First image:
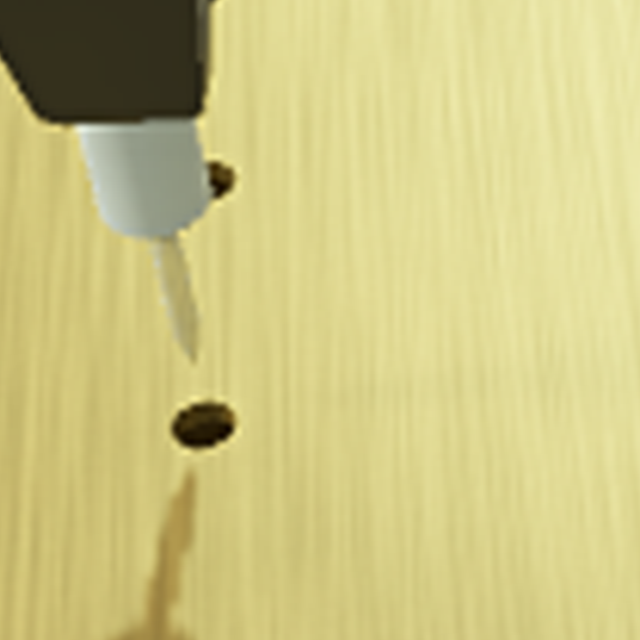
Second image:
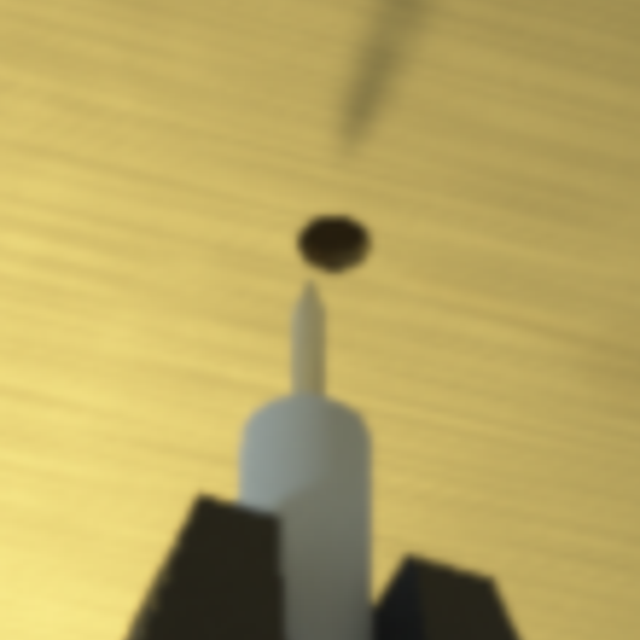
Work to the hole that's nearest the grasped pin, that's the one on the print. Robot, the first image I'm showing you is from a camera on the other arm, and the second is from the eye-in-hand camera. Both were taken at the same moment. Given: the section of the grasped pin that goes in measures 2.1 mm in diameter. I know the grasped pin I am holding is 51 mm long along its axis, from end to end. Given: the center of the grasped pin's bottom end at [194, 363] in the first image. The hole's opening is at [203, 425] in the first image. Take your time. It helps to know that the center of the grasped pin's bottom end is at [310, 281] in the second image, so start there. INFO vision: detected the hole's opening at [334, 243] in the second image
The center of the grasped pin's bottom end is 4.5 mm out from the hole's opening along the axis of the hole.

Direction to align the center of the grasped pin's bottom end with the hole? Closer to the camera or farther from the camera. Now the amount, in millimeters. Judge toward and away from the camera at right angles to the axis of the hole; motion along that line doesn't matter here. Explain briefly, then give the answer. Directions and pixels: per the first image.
The first image: tip at [194, 363], hole at [203, 425]
The second image: tip at [310, 281], hole at [334, 243]
Let g be the gap along the axis, d the offset away from the first image's camera, and s the offset to the right in the first image
s ≈ 0.4 mm
In the first image it looks 4.4 mm out along the axis: 0.73 g + 0.69 d = 4.4
In the second image it looks -1.5 mm across the axis (right is positive): -0.99 d + 0.11 s = -1.5
Solving: g = 4.6 mm, d = 1.6 mm
Answer: 1.6 mm closer

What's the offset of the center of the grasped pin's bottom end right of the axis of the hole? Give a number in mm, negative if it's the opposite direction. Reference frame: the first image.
0.4
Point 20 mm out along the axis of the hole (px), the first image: [151, 210]
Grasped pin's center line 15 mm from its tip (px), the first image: [155, 200]
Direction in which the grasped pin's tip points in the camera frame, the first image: [0.07, 0.63, 0.77]
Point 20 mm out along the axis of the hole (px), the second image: [331, 454]
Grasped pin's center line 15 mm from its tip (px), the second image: [306, 442]
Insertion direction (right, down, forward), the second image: [0.00, -0.69, 0.72]
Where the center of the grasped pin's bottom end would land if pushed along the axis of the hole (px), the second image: [311, 236]
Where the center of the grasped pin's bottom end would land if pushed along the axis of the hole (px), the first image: [205, 409]

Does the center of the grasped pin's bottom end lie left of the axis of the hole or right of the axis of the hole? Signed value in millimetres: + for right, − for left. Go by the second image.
-1.5
